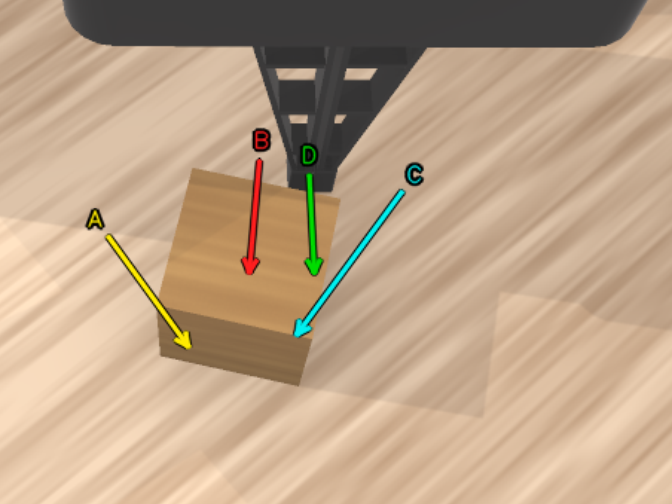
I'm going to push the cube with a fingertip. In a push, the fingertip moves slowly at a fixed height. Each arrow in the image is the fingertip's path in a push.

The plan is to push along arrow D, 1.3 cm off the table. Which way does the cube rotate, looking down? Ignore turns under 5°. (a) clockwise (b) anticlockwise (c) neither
a
